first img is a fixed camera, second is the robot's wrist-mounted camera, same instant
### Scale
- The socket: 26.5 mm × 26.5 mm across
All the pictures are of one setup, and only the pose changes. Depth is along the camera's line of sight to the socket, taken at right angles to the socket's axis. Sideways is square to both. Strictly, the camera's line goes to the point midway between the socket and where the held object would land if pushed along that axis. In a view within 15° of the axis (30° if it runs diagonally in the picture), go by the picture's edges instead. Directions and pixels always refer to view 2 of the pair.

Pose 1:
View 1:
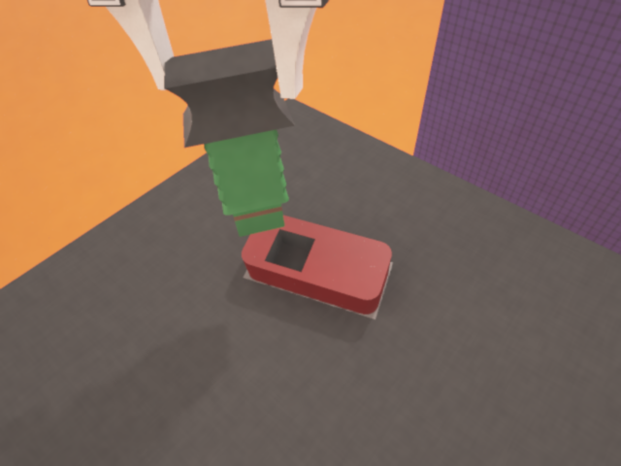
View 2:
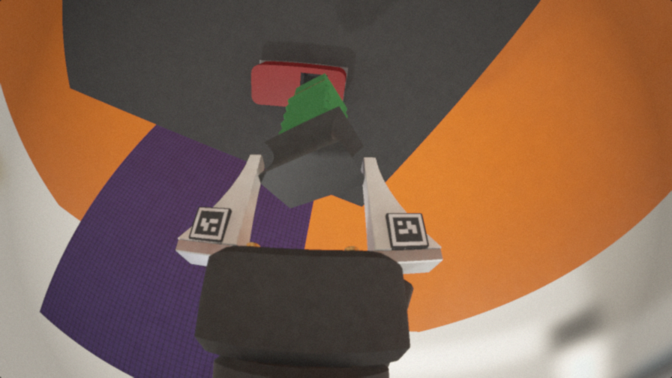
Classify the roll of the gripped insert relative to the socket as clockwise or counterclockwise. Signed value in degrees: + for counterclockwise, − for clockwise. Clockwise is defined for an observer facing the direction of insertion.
+34.7
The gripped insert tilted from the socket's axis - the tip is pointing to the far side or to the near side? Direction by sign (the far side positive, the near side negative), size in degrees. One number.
-9.3
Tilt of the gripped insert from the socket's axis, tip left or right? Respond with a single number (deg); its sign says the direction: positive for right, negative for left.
-10.7
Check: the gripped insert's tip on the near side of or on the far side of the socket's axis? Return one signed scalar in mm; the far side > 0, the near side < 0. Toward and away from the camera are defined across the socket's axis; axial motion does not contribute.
-11.4

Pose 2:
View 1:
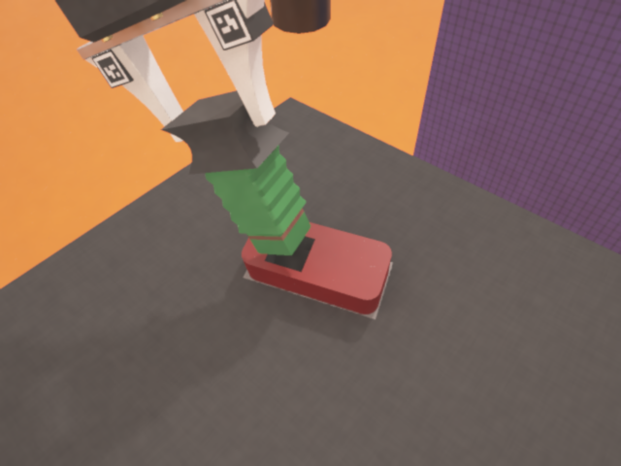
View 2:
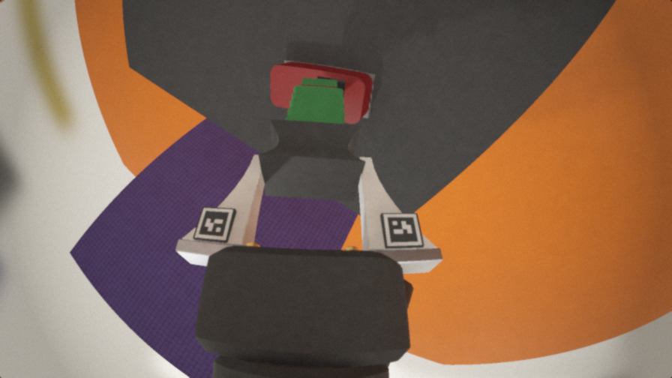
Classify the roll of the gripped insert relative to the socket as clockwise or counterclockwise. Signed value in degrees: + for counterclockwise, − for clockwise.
-3.4
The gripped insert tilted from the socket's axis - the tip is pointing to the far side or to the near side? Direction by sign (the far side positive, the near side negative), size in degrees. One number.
+13.4
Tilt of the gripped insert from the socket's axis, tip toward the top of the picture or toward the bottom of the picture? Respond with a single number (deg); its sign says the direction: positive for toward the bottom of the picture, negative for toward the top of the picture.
-24.6
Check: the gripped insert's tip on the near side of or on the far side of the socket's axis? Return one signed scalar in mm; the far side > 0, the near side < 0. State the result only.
-1.9

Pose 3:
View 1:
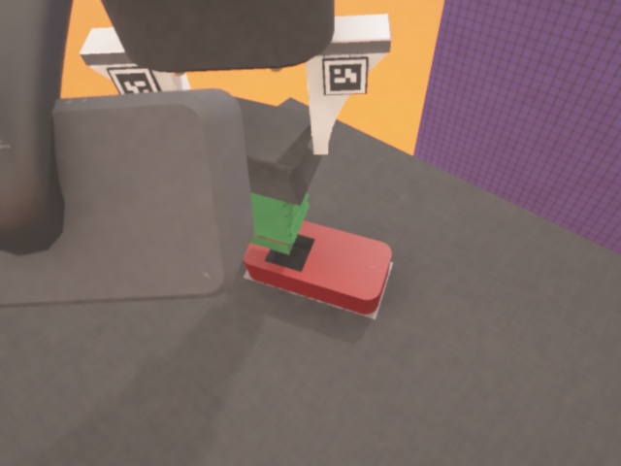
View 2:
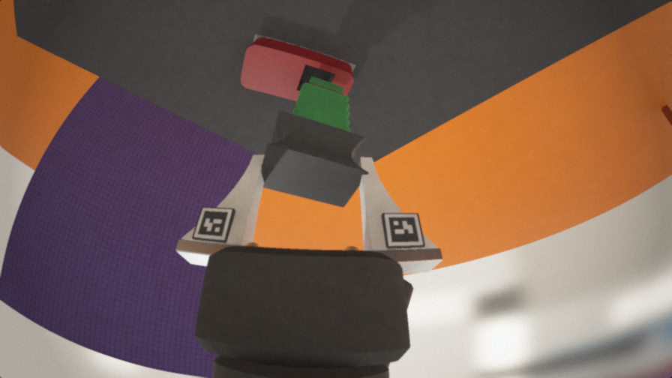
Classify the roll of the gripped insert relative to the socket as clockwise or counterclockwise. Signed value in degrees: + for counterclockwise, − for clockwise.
+0.8
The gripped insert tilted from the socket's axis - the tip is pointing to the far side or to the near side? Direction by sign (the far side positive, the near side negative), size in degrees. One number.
+0.5
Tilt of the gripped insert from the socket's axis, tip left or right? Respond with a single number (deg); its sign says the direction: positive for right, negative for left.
+2.1
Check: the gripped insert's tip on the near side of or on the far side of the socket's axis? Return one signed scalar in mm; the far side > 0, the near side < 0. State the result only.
+1.9

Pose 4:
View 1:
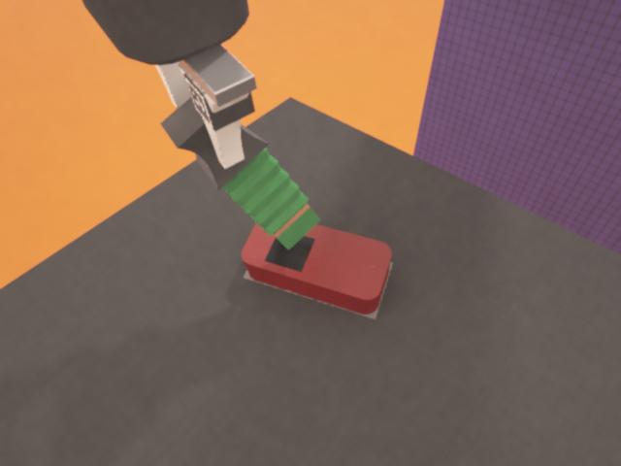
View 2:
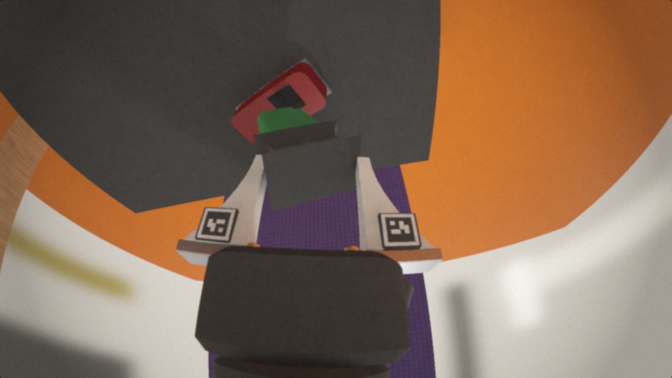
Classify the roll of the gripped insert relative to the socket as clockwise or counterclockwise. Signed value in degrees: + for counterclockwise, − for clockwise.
-35.1
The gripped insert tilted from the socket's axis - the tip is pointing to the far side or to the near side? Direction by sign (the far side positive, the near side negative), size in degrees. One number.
+26.3
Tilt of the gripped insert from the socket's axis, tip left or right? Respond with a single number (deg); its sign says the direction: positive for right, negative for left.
-17.2
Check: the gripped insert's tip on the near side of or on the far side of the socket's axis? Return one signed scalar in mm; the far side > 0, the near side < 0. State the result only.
+6.9

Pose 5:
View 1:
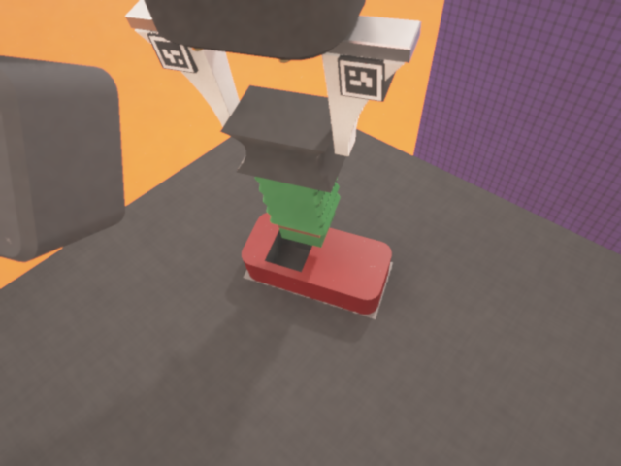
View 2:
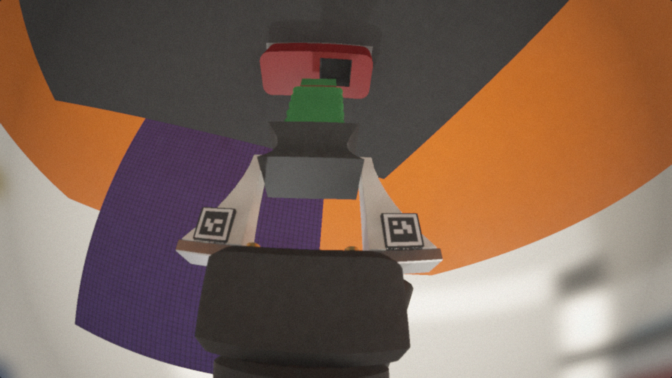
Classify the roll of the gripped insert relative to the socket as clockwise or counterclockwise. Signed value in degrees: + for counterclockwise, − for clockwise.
0.0
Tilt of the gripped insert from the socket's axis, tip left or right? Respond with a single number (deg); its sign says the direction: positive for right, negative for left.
-2.8
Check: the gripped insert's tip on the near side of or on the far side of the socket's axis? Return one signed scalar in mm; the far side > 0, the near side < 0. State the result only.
+10.6
